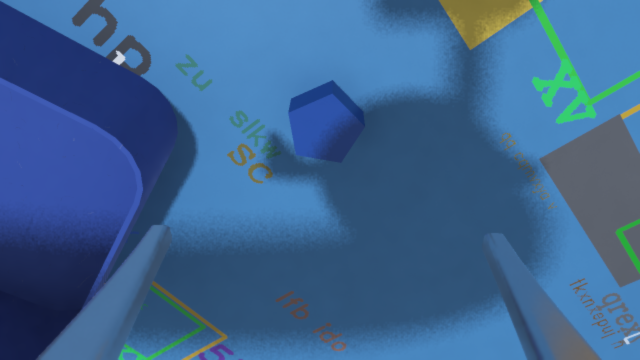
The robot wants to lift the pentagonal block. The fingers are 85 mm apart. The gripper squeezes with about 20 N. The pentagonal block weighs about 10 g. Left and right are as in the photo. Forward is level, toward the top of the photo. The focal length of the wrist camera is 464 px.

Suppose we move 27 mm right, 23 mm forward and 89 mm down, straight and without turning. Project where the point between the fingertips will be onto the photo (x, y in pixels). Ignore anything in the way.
[396, 51]

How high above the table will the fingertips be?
9 mm

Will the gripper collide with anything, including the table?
No.

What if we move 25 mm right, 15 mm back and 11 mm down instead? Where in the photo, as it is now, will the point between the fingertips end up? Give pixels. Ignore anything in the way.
[406, 254]

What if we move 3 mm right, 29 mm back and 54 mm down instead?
[335, 206]

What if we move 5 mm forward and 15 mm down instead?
[327, 191]

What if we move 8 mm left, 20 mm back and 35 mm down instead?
[304, 217]
